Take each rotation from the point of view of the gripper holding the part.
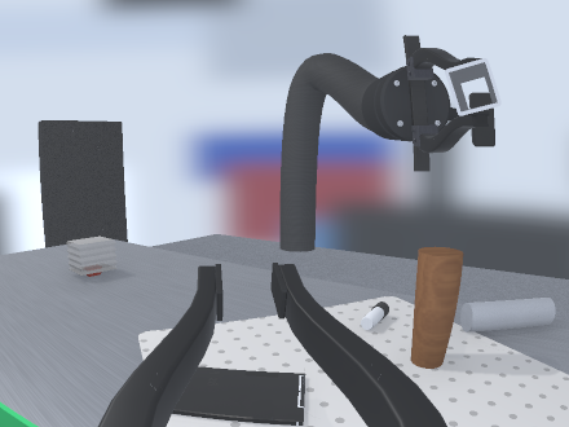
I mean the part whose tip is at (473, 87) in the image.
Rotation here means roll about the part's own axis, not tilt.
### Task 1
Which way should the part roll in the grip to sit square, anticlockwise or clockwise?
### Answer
Anticlockwise
